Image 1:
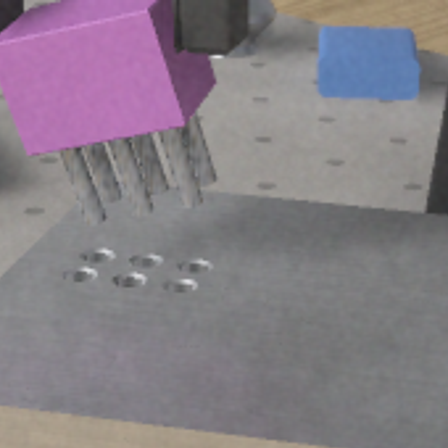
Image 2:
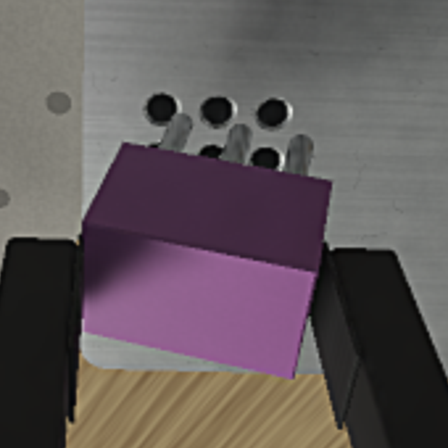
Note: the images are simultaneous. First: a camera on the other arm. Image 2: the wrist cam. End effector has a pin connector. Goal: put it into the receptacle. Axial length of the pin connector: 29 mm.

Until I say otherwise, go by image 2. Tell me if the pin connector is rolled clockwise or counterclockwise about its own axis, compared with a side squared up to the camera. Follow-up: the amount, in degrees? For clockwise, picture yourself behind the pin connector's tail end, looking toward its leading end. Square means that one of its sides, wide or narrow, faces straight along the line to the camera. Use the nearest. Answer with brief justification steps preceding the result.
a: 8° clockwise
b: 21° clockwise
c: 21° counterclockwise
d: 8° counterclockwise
Across its leading end, its midline runs from (172, 146) to (305, 170)
Square to the camera, that would run from (173, 138) to (302, 178)
So it's rolled about 8° counterclockwise
=> d

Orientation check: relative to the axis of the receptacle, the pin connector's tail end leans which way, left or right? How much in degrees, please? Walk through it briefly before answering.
Leading end at (237, 158)
20 mm back along its center line: (207, 253)
If it were straight, that would be at (255, 248)
The difference has a component of 48.1 px left
At about 8.65 px/mm, that's 48.1 / 8.65 = 5.6 mm
Its tail end leans asin(5.6 / 20) = 16° that way, so its leading end points right
=> Left, 16°

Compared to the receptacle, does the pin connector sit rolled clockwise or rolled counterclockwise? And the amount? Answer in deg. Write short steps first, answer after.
Across its leading end, its midline runs from (172, 146) to (305, 170)
Matched to the receptacle, that would run from (172, 146) to (305, 170)
So it's rolled about 0°
=> 0°

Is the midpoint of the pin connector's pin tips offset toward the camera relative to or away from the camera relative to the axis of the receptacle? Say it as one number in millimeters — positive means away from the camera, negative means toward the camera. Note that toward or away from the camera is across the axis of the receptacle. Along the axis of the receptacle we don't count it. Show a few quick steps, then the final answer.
Image 2: leading end at (237, 158), receptacle at (215, 136)
Image 1: leading end at (152, 201), receptacle at (138, 270)
Let g be the gap along the axis, d the offset away from image 2's camera, and s the offset to the right in image 2
s ≈ 2.6 mm
In image 2 it looks 3.4 mm out along the axis: 0.5 g + 0.87 d - 0.02 s = 3.4
In image 1 it looks 10.1 mm out along the axis: 0.93 g - 0.37 d - 0.03 s = 10.1
Solving: g = 10.2 mm, d = -1.9 mm
=> -1.9
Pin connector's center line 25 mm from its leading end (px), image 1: (94, 35)
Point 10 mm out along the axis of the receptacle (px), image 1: (134, 207)
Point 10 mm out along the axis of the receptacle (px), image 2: (221, 172)
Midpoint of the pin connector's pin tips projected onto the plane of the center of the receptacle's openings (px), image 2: (230, 121)
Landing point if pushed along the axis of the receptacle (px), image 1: (155, 265)
